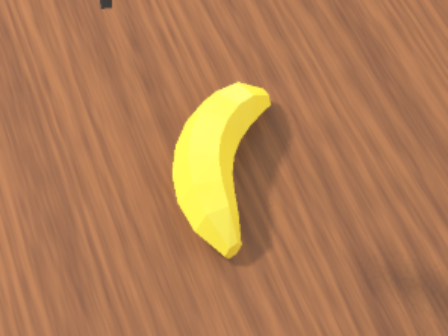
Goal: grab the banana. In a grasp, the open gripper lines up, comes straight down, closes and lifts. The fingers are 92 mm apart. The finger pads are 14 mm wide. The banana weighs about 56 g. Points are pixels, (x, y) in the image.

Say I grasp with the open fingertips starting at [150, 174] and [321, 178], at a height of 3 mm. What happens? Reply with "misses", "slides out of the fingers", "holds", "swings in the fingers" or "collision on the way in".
holds
